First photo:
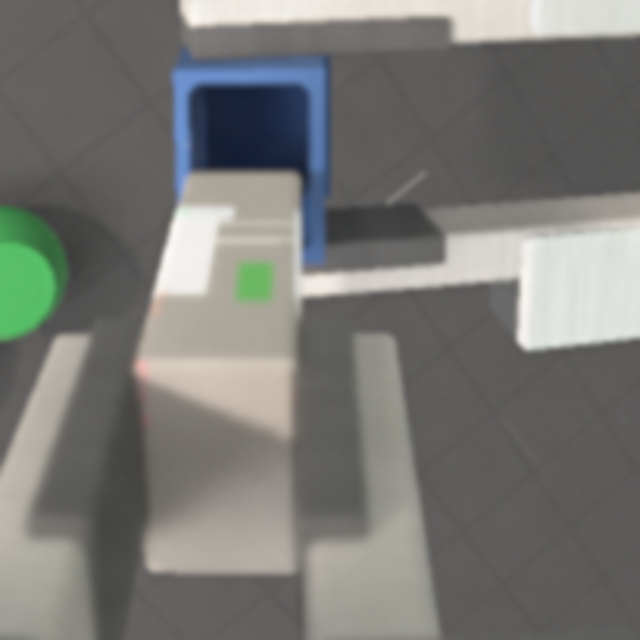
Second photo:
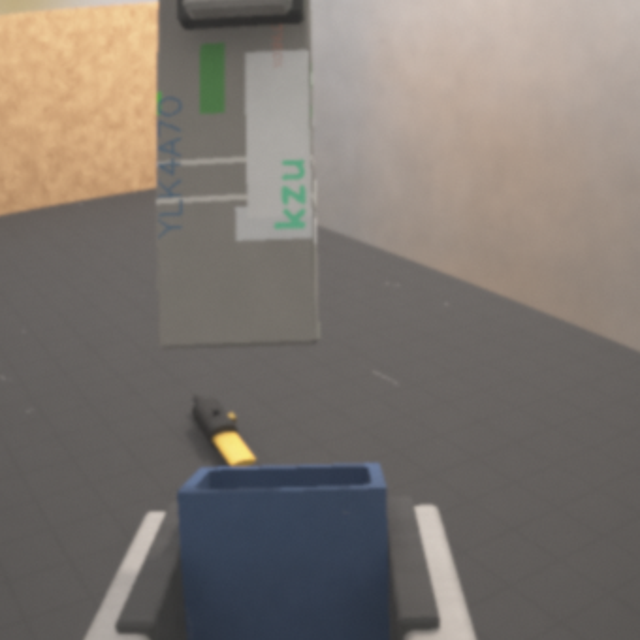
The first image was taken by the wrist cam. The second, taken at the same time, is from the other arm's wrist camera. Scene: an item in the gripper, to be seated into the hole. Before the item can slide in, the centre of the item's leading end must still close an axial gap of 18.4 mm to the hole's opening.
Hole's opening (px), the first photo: (250, 169)
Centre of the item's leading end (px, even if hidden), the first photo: (244, 254)
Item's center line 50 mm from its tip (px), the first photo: (222, 446)
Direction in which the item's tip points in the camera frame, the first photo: [-0.01, -0.24, 0.97]
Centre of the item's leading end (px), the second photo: (242, 346)
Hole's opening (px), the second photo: (285, 477)
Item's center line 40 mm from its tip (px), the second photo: (237, 66)
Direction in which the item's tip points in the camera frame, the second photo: [0.03, 1.00, 0.07]
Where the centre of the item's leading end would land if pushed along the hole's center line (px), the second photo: (247, 477)
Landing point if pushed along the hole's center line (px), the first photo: (250, 207)
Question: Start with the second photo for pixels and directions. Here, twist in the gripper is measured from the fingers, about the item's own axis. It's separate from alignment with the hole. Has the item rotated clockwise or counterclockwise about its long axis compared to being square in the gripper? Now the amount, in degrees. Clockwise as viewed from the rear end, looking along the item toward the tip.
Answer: Clockwise, 0.4 degrees
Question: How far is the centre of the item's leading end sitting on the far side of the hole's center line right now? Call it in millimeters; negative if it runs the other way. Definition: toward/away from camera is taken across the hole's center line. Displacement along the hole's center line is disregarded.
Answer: 0.6
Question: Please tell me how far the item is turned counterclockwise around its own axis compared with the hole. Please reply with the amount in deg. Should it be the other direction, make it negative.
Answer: 0.0
